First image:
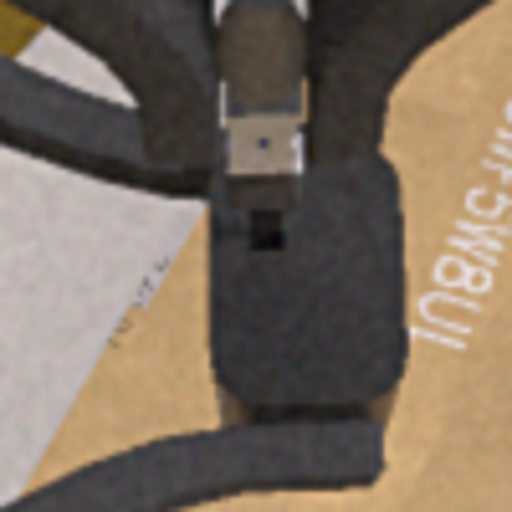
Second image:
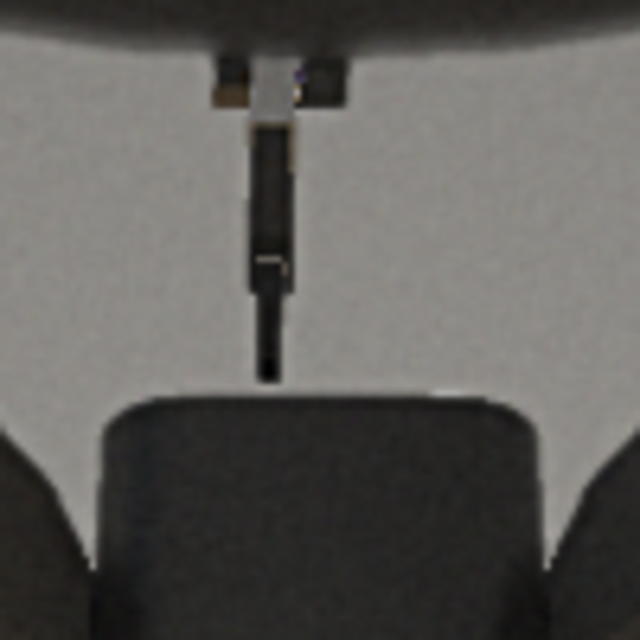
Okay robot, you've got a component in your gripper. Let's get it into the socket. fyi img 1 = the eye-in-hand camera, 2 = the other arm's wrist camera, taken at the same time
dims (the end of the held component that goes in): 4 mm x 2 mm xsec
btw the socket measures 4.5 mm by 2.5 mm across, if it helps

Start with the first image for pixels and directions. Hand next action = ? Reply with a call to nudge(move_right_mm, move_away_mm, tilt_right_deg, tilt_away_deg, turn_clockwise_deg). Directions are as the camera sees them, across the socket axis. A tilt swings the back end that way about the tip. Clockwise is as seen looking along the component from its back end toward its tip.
nudge(0.0, 0.0, 0, 0, 0)
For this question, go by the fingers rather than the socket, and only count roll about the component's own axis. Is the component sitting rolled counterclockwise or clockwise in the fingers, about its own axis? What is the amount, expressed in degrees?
Unclear from this view: probably between 30° clockwise and 7° counterclockwise. A closer look or another angle would help.
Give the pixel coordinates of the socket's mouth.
(265, 240)
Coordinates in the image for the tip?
(265, 223)
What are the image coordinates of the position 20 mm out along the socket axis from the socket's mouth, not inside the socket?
(264, 185)
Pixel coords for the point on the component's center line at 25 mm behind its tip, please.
(263, 147)
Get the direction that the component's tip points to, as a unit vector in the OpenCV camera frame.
[0.01, 0.15, 0.99]
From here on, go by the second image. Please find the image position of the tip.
(269, 372)
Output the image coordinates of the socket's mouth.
(268, 445)
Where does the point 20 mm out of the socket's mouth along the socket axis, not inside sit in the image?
(271, 238)
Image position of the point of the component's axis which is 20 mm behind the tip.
(272, 175)
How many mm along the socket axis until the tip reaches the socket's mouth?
7 mm
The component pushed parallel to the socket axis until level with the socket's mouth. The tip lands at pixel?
(268, 445)
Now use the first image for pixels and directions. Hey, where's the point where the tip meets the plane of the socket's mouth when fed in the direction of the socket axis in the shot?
(265, 240)
